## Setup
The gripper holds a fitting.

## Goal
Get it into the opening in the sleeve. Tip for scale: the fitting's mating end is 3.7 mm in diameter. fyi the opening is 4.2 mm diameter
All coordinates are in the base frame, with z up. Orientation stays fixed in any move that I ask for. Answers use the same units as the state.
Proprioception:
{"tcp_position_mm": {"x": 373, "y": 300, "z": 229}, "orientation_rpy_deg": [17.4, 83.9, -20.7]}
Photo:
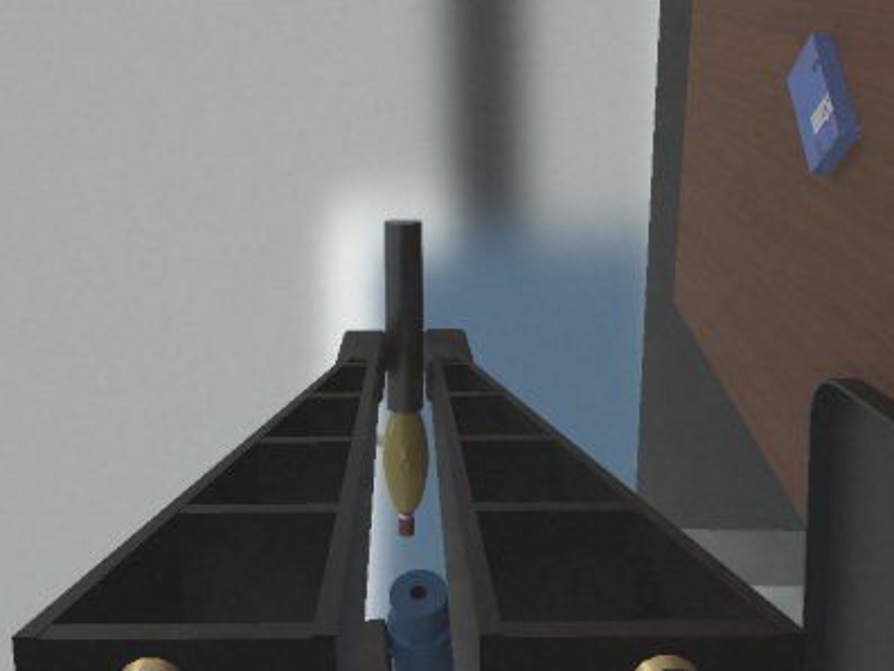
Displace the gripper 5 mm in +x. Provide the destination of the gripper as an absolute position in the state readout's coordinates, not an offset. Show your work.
Now at {"x": 373, "y": 300, "z": 229}
Move by {"x": 5, "y": 0, "z": 0}
x: 373 + 5 = 378
y: 300 + 0 = 300
z: 229 + 0 = 229
Answer: {"x": 378, "y": 300, "z": 229}
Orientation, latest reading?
[17.4, 83.9, -20.7]
